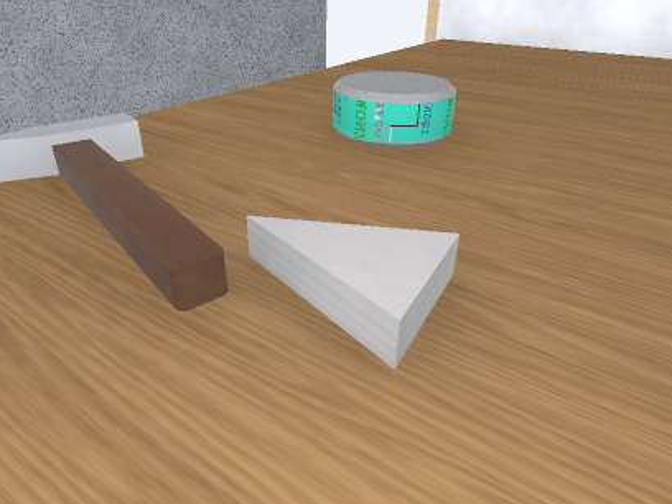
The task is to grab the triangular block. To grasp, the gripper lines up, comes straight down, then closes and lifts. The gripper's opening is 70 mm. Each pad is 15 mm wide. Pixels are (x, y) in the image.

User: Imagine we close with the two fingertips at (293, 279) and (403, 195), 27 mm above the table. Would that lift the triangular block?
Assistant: No.
